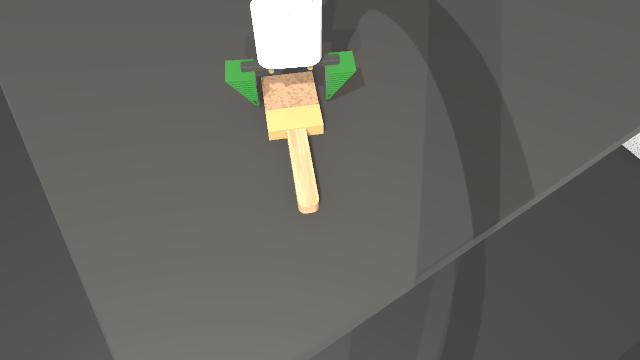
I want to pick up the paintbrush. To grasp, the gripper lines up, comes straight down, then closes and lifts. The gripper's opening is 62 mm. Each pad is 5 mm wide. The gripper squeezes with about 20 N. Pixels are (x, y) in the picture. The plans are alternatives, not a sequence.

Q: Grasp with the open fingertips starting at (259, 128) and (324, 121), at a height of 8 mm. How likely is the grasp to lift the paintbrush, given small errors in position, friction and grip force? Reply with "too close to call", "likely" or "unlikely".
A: likely

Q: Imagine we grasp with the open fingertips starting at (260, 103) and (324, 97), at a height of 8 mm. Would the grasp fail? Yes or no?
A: No

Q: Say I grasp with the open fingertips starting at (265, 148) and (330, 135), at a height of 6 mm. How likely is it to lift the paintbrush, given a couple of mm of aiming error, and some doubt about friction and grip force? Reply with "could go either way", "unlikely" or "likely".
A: likely

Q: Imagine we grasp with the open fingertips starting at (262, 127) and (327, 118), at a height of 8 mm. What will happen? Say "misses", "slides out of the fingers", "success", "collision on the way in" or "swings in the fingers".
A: success

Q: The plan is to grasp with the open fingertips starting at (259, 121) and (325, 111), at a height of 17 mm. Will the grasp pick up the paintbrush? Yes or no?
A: No

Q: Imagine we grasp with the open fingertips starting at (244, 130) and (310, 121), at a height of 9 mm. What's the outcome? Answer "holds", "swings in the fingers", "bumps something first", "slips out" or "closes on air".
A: bumps something first

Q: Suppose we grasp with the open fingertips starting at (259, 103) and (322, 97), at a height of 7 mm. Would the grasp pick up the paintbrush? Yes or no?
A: Yes

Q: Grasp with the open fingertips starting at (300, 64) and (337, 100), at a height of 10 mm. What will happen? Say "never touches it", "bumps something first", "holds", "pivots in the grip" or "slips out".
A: slips out

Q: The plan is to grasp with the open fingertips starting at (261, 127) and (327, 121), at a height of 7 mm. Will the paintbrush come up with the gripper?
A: Yes.
